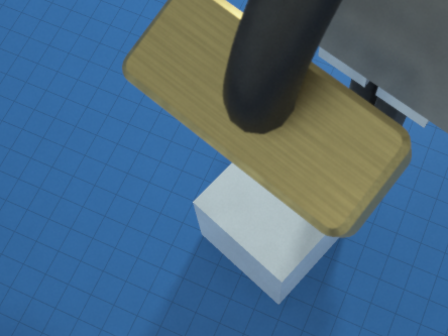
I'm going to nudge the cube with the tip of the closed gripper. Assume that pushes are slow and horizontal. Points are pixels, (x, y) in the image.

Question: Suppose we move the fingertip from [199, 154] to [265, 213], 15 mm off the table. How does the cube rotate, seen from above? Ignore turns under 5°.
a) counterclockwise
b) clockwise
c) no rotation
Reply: c
